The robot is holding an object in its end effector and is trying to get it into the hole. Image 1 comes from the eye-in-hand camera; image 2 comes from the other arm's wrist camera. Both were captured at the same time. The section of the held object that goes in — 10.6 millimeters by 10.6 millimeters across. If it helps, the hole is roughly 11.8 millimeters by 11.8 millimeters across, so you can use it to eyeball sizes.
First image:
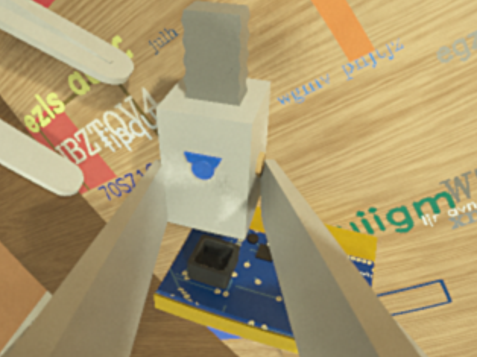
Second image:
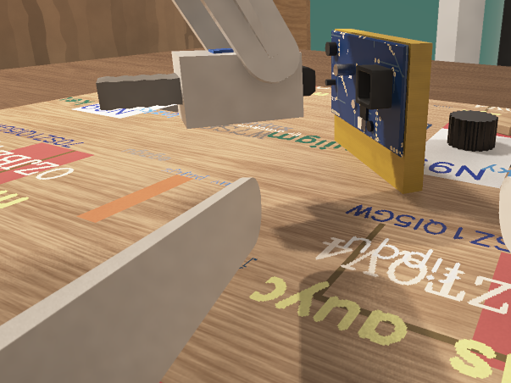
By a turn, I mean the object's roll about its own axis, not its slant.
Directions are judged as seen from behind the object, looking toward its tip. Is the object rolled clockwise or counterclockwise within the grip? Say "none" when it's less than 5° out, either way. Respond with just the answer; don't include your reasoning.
clockwise
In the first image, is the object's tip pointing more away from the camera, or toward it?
away
